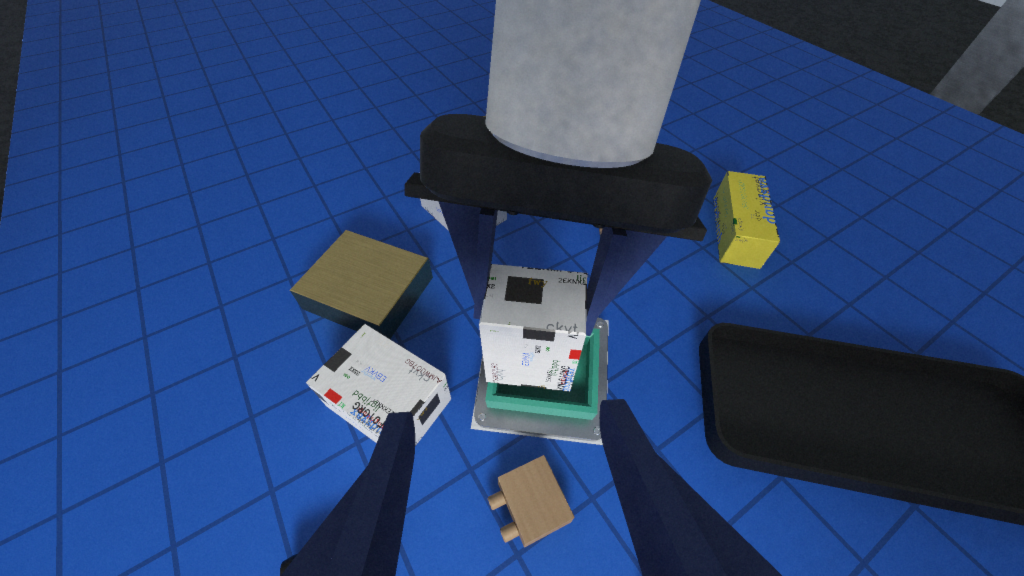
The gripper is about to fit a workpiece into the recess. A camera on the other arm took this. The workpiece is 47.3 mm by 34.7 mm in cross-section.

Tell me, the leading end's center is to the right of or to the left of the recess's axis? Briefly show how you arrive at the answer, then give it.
Leading end at (530, 359), recess at (544, 363)
Gap along the axis ≈ 6.6 mm
Pushed straight in, it lands at (530, 362)
Its miss has a component of 14.2 px to the left
Scale that way ≈ 1.67 px/mm
Offset = 14.2 / 1.67 = 8.5 mm
So: left

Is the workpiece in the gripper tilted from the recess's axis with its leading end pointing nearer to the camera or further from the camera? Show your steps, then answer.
Leading end at (530, 359)
50 mm back along its center line: (534, 313)
If it were straight, that would be at (533, 327)
The difference has a component of 13.6 px further from the camera
At about 1.89 px/mm, that's 13.6 / 1.89 = 7.2 mm
Its tail end leans asin(7.2 / 50) = 8° that way, so its leading end points nearer to the camera
So: nearer

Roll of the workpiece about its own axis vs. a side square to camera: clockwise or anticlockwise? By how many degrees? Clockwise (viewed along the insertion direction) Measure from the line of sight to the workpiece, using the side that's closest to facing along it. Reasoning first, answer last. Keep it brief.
Across its leading end, its midline runs from (492, 354) to (569, 363)
Square to the camera, that would run from (492, 355) to (569, 362)
So it's rolled about 1° clockwise
So: 1 deg clockwise

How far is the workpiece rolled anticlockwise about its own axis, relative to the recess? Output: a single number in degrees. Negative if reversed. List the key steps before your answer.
Across its leading end, its midline runs from (492, 354) to (569, 363)
Matched to the recess, that would run from (492, 355) to (569, 363)
So it's rolled about 0°
So: 0

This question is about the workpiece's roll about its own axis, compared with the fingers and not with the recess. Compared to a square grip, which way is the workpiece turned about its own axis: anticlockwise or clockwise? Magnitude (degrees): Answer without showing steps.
0 deg

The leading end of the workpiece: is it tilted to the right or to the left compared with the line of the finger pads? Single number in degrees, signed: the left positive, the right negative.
-5
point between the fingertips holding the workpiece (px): (531, 323)
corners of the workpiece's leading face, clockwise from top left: (496, 330), (570, 338), (568, 390), (487, 381)
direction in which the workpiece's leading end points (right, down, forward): [0.00, 0.58, 0.81]
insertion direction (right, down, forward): [0.01, 0.46, 0.89]
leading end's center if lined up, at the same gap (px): (545, 359)
